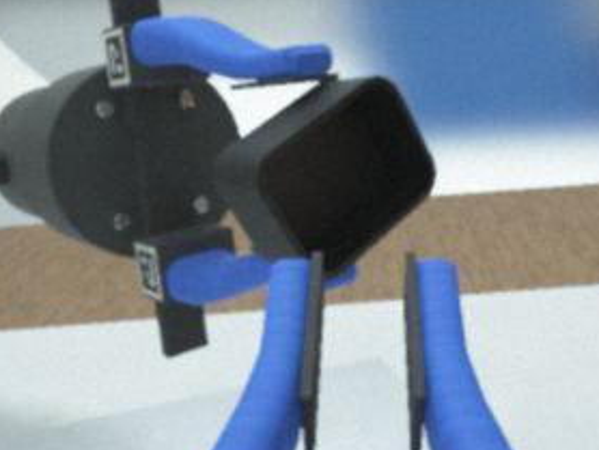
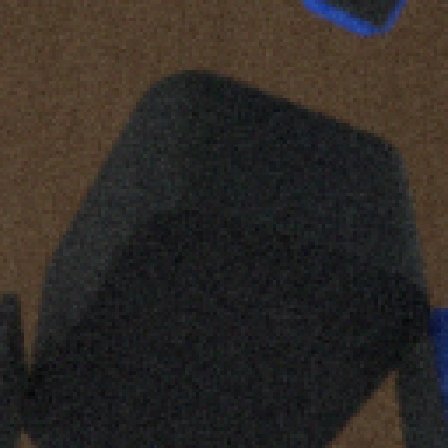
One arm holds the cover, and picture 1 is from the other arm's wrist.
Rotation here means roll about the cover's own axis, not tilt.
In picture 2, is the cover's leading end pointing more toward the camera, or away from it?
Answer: Away
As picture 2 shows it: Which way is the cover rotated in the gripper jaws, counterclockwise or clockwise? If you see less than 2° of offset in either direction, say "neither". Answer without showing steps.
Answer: Clockwise
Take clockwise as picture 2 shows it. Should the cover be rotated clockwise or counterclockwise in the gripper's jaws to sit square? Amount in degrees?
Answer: Counterclockwise, 25°
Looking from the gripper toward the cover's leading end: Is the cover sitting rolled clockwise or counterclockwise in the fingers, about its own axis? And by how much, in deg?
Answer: Clockwise, 25°
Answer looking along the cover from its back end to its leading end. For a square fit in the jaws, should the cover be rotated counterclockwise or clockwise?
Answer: Counterclockwise
